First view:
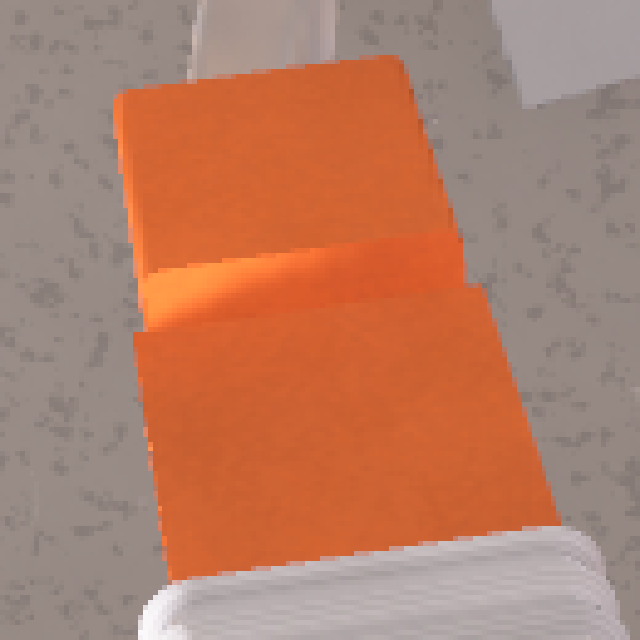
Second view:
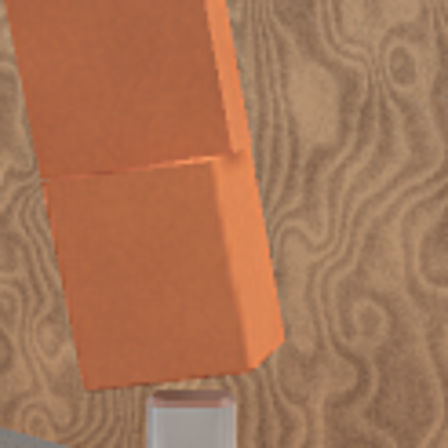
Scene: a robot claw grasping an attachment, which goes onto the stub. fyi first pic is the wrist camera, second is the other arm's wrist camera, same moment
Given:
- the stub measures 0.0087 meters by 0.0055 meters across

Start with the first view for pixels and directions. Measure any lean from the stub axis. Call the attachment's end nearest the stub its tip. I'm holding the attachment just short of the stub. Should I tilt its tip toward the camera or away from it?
Toward the camera.
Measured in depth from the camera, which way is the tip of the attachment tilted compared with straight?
Away from the camera
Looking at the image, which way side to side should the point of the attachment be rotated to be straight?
Right
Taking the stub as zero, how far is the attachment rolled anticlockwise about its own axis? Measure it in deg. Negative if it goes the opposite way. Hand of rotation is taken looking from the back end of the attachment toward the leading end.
-12.6
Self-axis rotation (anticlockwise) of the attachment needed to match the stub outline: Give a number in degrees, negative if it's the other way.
12.6
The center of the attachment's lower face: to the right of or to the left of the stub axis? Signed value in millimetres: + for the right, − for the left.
1.2
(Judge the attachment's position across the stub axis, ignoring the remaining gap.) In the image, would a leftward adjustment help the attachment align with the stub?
Yes
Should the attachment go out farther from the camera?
No
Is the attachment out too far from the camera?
Yes
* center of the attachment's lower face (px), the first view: (268, 177)
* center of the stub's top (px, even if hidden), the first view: (253, 133)
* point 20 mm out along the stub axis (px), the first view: (231, 315)
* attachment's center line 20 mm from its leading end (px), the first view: (312, 359)
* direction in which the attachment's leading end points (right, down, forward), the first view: [-0.14, -0.64, 0.76]
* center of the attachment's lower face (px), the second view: (186, 367)
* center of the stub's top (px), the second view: (191, 394)
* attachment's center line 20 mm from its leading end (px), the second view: (147, 164)
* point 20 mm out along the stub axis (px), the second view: (187, 190)
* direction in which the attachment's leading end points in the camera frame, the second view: [0.15, 0.94, 0.29]
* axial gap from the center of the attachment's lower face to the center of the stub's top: 2.3 mm
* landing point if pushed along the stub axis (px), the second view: (187, 390)
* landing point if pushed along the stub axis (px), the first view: (270, 157)
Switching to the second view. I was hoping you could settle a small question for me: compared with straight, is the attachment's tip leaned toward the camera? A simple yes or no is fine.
Yes
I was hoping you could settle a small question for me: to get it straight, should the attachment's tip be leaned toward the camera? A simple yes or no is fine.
No
